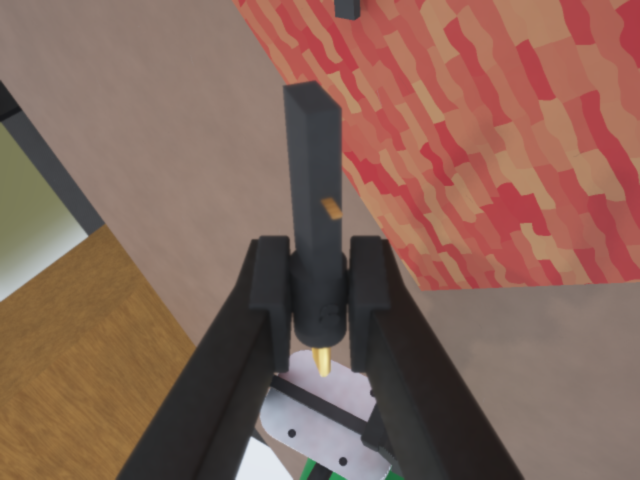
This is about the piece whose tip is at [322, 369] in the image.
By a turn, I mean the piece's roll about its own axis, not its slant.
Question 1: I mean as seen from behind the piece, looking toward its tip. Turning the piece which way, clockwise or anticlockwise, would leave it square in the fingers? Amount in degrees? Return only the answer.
20° clockwise
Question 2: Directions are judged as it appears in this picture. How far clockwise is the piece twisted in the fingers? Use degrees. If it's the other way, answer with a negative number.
-20
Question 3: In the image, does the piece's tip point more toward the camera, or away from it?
away
